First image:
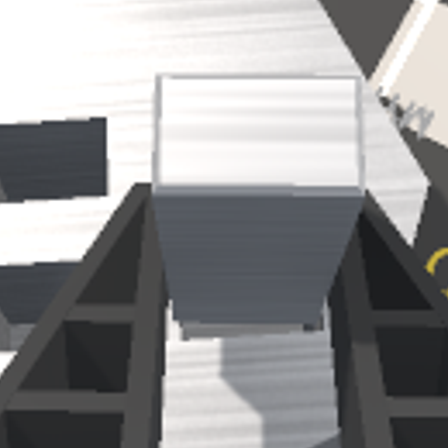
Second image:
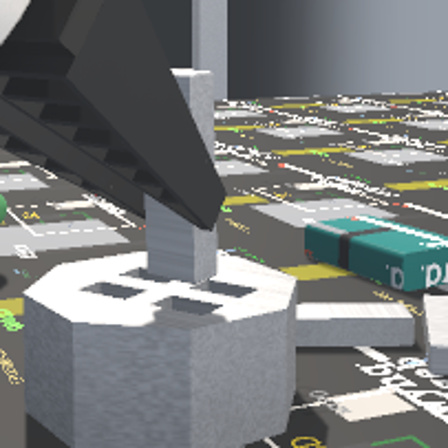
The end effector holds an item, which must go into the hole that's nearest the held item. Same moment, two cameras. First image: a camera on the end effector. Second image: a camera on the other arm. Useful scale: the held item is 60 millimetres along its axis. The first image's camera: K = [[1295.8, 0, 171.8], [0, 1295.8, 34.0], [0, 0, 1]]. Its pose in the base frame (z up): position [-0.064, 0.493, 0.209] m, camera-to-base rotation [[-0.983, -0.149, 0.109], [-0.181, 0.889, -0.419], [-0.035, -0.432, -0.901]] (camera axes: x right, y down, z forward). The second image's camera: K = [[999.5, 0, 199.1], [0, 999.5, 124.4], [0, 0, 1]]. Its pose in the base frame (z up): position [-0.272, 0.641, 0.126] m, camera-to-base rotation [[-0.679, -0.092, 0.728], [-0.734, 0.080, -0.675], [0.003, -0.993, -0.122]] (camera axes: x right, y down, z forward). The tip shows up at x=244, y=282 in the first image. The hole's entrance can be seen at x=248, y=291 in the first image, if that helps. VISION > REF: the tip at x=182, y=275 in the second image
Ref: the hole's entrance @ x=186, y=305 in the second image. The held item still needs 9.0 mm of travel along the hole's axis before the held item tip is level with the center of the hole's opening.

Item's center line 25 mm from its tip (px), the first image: x=249, y=233
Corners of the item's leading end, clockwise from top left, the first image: x=180, y=244, x=308, y=246, x=310, y=320, x=179, y=318
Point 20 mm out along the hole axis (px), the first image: x=252, y=249
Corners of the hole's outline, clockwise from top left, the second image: x=148, y=304, x=171, y=294, x=224, y=305, x=202, y=315
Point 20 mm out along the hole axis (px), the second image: x=186, y=238
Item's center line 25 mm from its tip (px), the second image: x=180, y=192
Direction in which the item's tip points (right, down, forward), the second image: [0.02, 0.99, 0.16]
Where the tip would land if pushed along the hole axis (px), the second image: x=182, y=305
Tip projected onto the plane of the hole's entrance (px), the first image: x=243, y=299

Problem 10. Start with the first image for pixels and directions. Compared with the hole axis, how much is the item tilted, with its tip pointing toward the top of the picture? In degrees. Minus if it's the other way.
3

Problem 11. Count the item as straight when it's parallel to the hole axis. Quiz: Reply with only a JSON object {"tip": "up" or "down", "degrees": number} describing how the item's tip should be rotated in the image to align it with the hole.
{"tip": "down", "degrees": 3}

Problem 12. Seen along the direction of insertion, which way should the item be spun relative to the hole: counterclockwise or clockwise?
It should be spun counterclockwise.

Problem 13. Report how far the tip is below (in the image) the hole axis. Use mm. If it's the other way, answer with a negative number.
1.1

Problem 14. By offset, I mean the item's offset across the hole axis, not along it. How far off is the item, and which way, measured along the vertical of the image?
1.1 mm toward the bottom

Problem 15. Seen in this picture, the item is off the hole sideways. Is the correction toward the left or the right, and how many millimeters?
Toward the right, 0.7 mm
